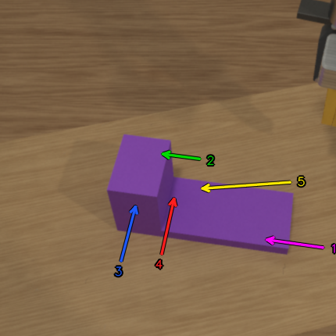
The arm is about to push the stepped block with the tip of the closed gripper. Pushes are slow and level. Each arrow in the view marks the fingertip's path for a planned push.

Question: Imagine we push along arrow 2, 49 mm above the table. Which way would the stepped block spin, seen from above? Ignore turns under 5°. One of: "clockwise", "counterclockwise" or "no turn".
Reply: counterclockwise
